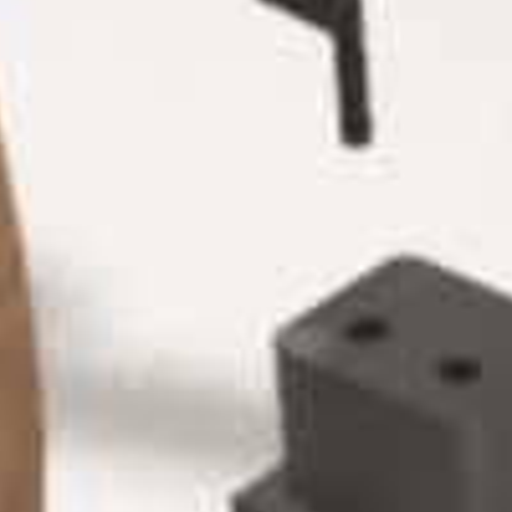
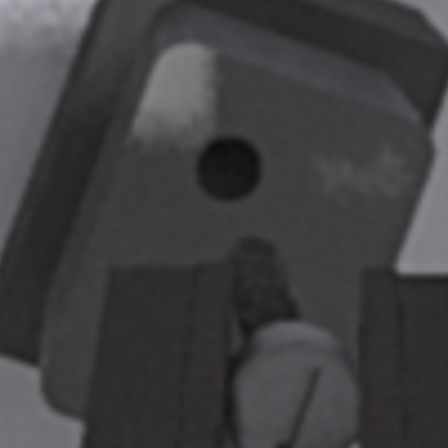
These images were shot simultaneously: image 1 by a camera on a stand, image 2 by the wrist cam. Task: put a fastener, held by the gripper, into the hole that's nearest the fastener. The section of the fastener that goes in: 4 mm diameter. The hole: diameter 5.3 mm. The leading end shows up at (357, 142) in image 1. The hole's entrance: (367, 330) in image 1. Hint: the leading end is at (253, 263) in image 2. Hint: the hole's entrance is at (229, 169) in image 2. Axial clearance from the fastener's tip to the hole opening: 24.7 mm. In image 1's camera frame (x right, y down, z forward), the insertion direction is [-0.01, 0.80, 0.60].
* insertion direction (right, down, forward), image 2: [-0.12, -0.01, 0.99]
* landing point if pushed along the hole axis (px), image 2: (230, 176)
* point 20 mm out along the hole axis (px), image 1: (354, 178)
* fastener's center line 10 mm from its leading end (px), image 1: (350, 62)
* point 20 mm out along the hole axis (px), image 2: (246, 236)
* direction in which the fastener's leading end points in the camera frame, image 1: [-0.01, 0.81, 0.59]
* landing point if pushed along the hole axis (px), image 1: (372, 330)
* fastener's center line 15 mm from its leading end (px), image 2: (272, 330)
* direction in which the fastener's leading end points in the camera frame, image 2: [-0.13, -0.01, 0.99]
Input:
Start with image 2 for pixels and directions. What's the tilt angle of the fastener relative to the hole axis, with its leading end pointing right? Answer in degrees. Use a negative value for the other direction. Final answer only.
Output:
-0.4
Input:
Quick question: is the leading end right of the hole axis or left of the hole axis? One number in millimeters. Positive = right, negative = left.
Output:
0.1
